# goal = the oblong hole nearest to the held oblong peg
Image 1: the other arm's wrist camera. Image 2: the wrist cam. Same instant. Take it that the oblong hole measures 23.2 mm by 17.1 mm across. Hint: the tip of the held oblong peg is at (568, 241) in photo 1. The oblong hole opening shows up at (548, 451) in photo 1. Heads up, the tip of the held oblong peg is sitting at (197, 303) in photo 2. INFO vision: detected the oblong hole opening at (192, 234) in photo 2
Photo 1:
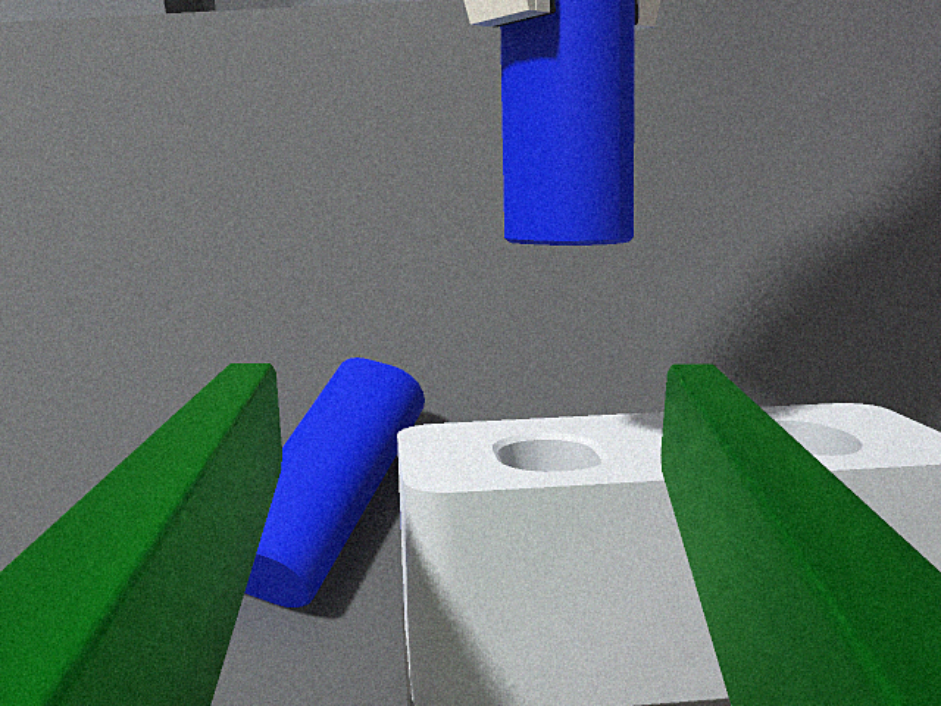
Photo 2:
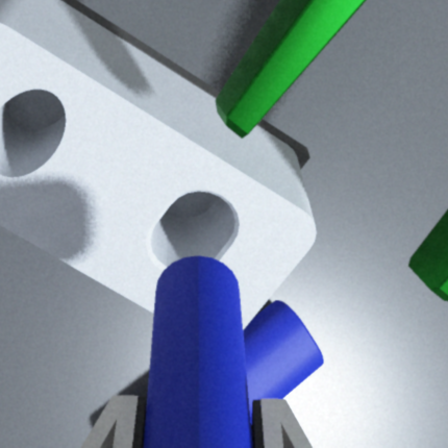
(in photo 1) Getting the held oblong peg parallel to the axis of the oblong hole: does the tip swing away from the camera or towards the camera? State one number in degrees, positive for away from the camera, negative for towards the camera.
0
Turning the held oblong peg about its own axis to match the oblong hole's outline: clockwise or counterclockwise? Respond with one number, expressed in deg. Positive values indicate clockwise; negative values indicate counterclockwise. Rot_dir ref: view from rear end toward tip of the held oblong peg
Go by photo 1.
+34
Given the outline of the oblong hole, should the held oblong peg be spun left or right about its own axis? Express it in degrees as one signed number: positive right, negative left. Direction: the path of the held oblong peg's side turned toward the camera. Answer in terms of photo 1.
-34
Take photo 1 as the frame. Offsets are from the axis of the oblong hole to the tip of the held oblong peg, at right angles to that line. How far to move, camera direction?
5 mm away from the camera.
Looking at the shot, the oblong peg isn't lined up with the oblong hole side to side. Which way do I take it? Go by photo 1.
Left
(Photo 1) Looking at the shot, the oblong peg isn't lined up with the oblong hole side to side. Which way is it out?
Right
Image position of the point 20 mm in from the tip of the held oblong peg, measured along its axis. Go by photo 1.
(566, 116)
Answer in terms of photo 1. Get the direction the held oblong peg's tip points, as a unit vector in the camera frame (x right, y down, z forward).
[0.03, 0.98, 0.17]
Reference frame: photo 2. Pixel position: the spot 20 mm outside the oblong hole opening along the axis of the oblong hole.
(192, 281)
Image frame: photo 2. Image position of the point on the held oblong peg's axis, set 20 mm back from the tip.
(197, 371)
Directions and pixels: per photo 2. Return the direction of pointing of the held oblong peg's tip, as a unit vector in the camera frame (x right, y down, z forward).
[0.00, -0.32, 0.95]
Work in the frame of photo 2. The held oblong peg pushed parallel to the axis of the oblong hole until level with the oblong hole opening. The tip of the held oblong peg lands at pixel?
(196, 211)
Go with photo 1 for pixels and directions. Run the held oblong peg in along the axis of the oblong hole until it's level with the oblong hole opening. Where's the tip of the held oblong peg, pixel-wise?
(570, 459)
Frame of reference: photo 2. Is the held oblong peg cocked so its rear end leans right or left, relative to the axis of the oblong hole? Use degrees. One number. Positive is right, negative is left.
0
